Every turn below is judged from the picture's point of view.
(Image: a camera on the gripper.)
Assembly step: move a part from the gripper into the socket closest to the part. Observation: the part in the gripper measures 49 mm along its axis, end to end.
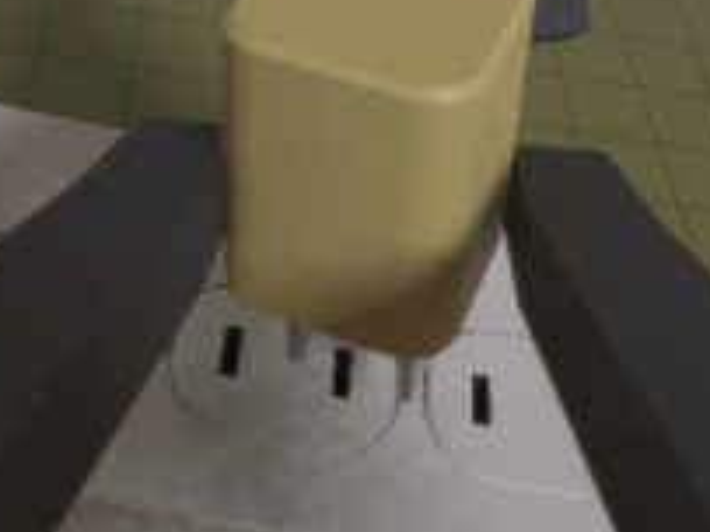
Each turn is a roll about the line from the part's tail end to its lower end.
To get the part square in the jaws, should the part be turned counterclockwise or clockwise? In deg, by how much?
Counterclockwise, 19°
